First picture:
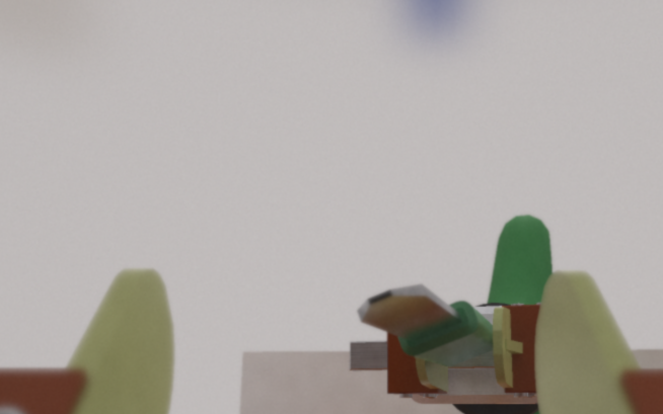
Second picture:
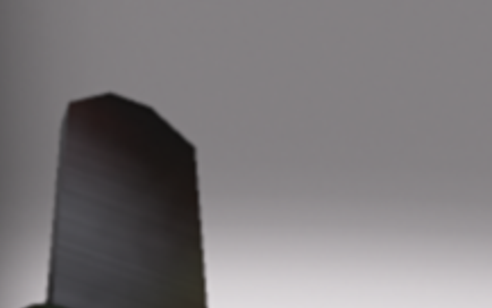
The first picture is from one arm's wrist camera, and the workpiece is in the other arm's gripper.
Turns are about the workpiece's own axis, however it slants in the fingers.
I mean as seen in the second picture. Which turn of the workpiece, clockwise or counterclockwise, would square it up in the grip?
Counterclockwise
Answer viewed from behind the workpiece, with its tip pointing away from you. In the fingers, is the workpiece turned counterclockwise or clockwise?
Clockwise
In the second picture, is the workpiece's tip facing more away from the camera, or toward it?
Away
